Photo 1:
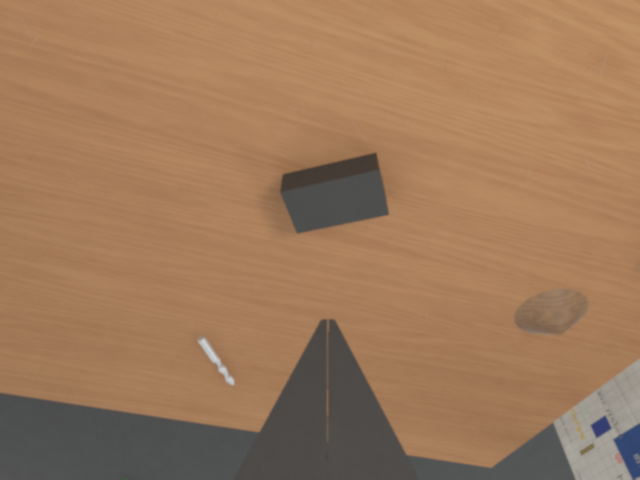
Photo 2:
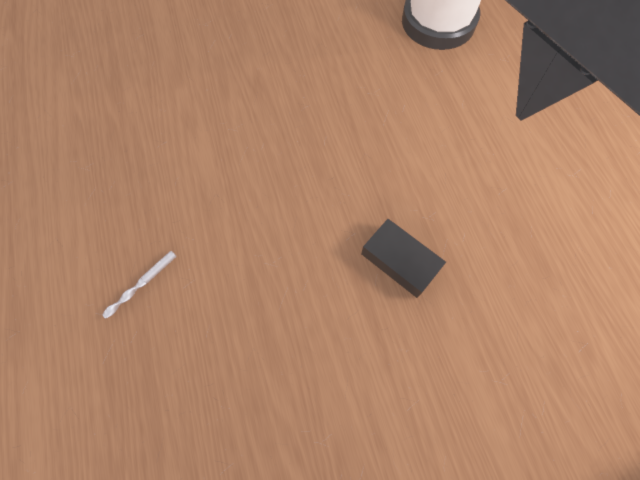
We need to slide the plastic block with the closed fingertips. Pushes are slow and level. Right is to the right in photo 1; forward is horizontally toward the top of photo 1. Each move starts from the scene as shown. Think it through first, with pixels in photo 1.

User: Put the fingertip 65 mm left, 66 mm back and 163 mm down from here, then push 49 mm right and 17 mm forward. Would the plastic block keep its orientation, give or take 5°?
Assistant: Center of mass: (335, 194)
Path: (236, 197) to (304, 178)
Looking along the push, its line passes 16 mm left of the center of mass.
Pushing on the left turns it clockwise.
Answer: No.

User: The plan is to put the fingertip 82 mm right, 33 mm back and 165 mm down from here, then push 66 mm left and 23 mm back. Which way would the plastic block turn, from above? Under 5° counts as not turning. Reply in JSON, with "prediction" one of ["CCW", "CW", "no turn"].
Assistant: Center of mass: (335, 194)
Path: (452, 156) to (350, 184)
The line of the push goes through the center of mass.
That leaves almost no lever to turn it.
Answer: {"prediction": "no turn"}

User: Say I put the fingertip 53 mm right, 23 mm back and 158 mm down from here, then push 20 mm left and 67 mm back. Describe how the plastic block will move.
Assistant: Center of mass: (335, 194)
Path: (412, 149) to (371, 229)
Looking along the push, its line passes 35 mm left of the center of mass.
Pushing on the left turns it clockwise.
Answer: It slides, and turns clockwise by about 25° (seen from above).

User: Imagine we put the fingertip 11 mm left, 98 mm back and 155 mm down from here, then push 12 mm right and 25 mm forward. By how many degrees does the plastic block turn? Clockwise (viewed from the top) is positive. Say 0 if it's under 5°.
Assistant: Center of mass: (335, 194)
Path: (312, 239) to (328, 213)
Looking along the push, its line passes 1 mm right of the center of mass.
The fingertip meets that side 40° from head-on, so it slides along it, and the force ends up left of the center of mass.
That turns it clockwise.
Answer: 12

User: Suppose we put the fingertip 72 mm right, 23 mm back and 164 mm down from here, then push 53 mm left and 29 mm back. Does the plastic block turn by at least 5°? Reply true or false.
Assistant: Center of mass: (335, 194)
Path: (440, 143) to (355, 180)
The line of the push goes through the center of mass.
That leaves almost no lever to turn it.
Answer: false

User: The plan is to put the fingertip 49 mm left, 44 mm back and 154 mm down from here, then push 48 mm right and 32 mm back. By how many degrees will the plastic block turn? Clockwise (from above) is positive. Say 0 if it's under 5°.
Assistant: Center of mass: (335, 194)
Path: (255, 178) to (326, 217)
Looking along the push, its line passes 18 mm right of the center of mass.
Pushing on the right turns it counterclockwise.
Answer: -28

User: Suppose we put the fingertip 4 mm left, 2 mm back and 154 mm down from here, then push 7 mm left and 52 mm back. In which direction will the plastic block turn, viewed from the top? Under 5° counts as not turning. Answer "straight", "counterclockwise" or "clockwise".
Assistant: Center of mass: (335, 194)
Path: (321, 120) to (312, 191)
Looking along the push, its line passes 17 mm right of the center of mass.
Pushing on the right turns it counterclockwise.
Answer: counterclockwise

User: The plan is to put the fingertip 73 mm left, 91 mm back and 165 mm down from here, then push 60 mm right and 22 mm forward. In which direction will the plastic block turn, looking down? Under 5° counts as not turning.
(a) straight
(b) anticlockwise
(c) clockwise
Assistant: Center of mass: (335, 194)
Path: (231, 221) to (310, 199)
Looking along the push, its line passes 3 mm right of the center of mass.
That leaves almost no lever to turn it.
Answer: a
